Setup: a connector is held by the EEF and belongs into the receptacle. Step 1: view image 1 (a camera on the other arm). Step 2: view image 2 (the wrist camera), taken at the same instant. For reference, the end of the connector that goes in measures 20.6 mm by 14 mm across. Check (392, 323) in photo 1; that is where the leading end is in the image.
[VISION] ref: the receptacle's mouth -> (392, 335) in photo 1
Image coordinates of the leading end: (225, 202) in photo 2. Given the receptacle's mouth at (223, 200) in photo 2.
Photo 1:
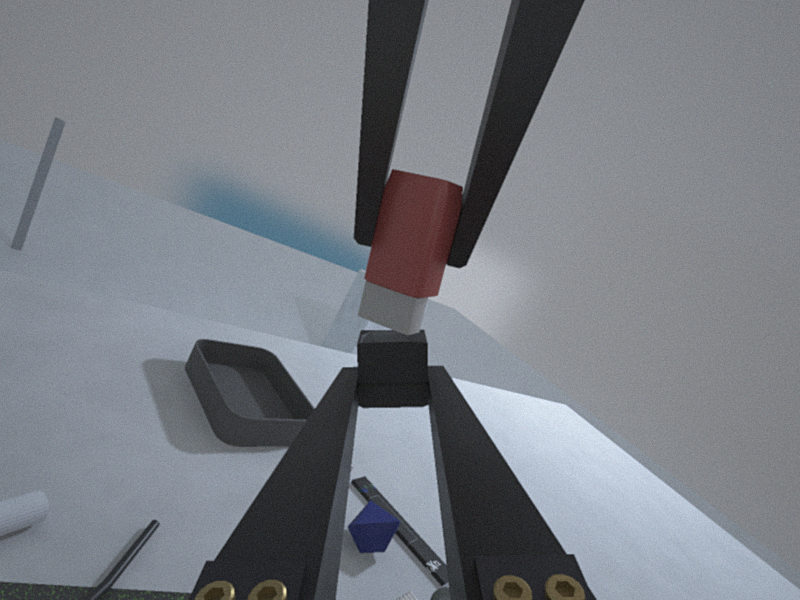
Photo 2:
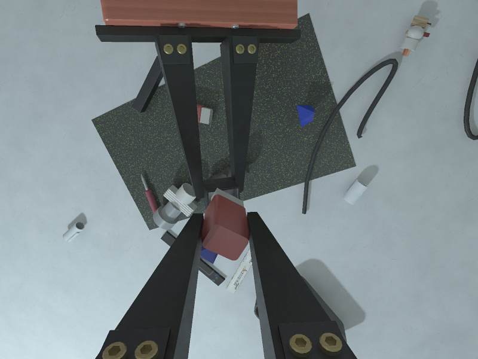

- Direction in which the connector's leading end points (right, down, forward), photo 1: [-0.23, 0.95, 0.19]
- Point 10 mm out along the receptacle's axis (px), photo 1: (392, 308)
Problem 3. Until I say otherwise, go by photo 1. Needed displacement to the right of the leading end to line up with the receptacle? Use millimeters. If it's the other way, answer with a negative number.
0.0
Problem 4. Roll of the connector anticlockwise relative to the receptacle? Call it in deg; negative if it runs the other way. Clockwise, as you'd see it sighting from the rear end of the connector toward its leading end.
-31
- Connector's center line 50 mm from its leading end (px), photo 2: (225, 241)
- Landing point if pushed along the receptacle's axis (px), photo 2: (223, 200)
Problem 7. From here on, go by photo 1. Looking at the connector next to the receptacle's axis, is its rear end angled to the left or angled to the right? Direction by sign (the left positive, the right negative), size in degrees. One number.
-14
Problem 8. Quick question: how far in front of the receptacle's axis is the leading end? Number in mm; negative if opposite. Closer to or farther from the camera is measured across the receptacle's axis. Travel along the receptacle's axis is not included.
0.0
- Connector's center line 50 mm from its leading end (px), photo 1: (426, 181)
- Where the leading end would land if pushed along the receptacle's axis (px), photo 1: (392, 335)
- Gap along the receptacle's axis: 4.4 mm
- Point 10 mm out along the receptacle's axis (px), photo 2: (227, 205)
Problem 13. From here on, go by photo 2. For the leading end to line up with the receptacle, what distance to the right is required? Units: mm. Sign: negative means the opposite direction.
0.0
